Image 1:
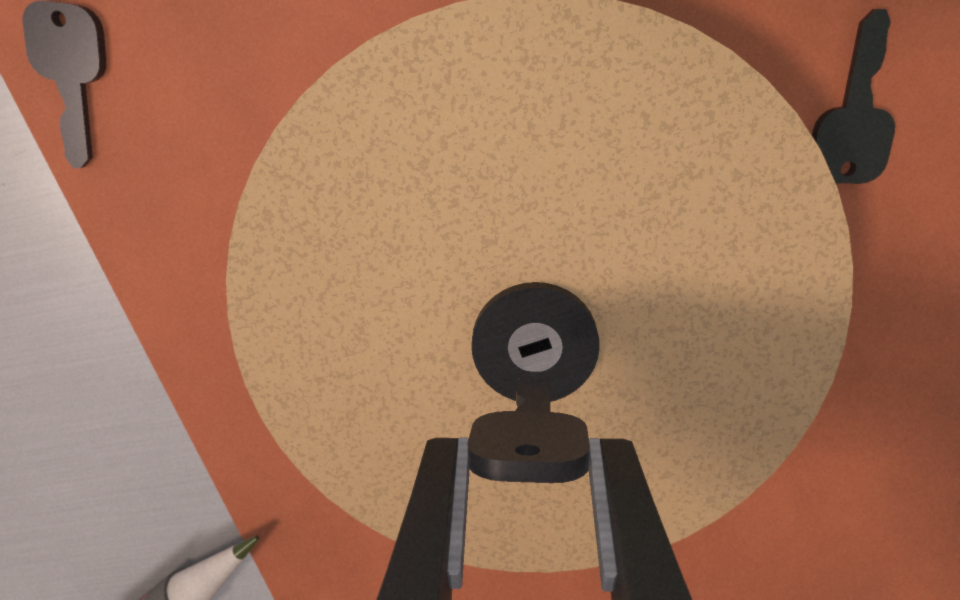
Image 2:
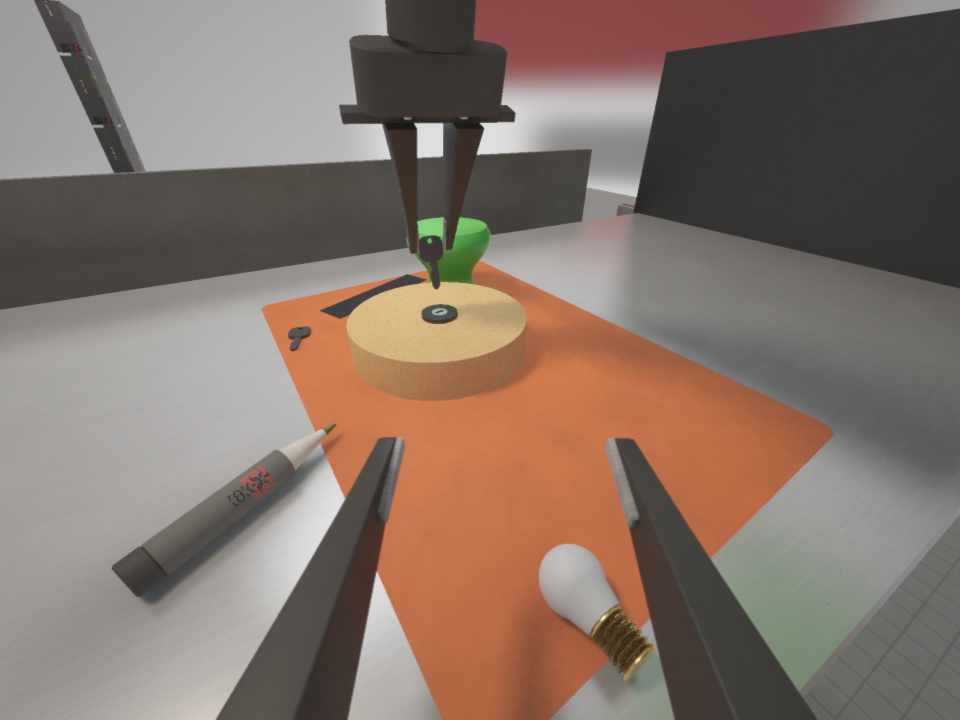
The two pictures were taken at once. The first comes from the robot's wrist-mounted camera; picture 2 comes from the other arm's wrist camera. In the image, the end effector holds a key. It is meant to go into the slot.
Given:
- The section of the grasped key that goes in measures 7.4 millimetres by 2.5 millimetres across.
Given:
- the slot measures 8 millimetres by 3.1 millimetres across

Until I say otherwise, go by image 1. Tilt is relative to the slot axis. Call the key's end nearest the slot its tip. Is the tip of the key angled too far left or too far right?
Too far right
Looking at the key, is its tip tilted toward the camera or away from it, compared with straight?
away
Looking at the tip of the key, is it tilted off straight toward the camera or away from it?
Away
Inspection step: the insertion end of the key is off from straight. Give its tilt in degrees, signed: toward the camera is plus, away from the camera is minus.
-8°
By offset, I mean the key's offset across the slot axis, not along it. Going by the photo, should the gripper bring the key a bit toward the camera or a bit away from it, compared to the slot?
A bit away from the camera, 2.5 mm.
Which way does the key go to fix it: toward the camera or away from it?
Away from the camera, 2.5 mm.
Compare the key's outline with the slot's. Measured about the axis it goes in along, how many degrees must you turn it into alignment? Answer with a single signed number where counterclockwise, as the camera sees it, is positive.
+19 degrees
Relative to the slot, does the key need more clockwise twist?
No.
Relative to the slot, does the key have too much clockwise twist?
Yes.
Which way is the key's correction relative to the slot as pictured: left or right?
Right
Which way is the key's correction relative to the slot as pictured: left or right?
Right
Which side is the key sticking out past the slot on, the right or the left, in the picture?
left
